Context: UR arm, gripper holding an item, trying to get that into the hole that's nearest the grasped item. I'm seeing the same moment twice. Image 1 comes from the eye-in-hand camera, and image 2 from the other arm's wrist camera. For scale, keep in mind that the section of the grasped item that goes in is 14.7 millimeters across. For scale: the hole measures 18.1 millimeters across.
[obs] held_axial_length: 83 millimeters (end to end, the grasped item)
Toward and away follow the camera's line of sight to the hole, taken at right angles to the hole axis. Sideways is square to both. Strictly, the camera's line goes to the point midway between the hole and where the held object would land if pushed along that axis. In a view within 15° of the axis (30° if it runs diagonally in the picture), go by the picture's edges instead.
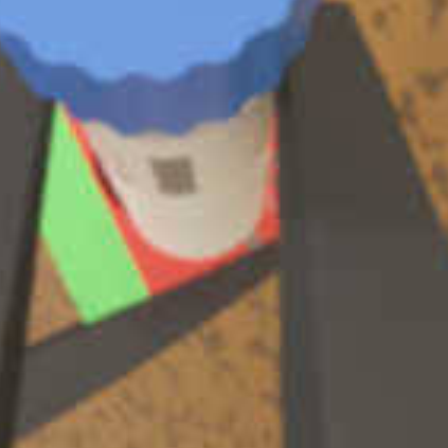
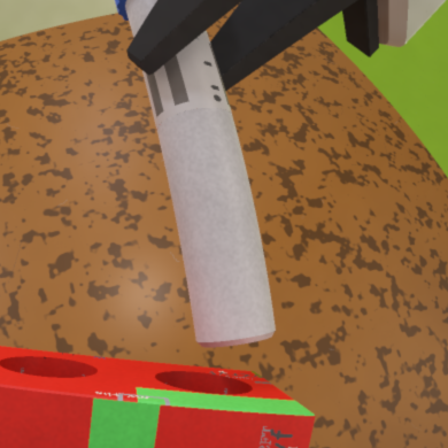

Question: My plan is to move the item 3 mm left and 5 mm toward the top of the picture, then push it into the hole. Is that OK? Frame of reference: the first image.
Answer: Not yet. Swing the item's tail end 3.0° right and 14.7° toward the bottom of the picture, pivoting on its tip. Then make that move, and push it straight in.
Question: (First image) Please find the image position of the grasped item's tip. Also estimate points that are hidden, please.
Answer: x=196, y=194
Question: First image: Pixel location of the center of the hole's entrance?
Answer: x=170, y=150
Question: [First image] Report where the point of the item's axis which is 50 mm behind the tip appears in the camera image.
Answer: x=173, y=76
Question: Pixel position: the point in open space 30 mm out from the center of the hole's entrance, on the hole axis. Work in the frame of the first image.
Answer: x=171, y=166
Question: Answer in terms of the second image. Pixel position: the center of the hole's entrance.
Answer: x=203, y=381
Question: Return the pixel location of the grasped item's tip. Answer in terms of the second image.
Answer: x=236, y=340
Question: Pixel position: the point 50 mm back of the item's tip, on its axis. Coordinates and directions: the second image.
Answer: x=184, y=83
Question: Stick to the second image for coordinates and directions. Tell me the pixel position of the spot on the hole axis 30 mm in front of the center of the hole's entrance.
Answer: x=220, y=214
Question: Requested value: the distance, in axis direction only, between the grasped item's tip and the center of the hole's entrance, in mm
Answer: 8 mm
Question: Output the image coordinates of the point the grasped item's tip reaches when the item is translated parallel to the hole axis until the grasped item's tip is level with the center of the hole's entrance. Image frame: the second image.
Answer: x=230, y=383
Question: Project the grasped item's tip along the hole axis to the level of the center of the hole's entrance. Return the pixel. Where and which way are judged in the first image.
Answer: x=194, y=188
